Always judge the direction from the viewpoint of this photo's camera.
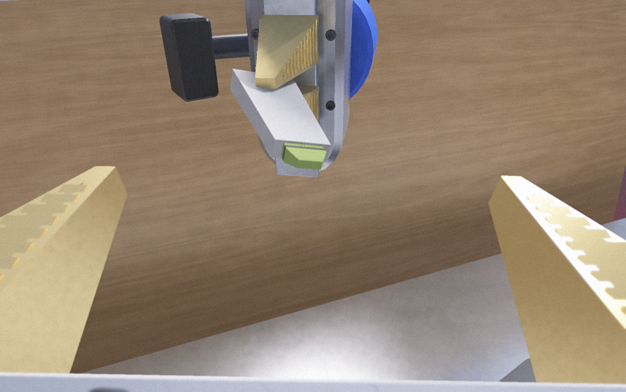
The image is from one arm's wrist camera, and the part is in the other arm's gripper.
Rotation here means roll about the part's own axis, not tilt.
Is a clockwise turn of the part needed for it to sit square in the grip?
no
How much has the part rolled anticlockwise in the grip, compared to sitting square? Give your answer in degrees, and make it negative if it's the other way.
-13.4
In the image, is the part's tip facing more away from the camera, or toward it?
toward
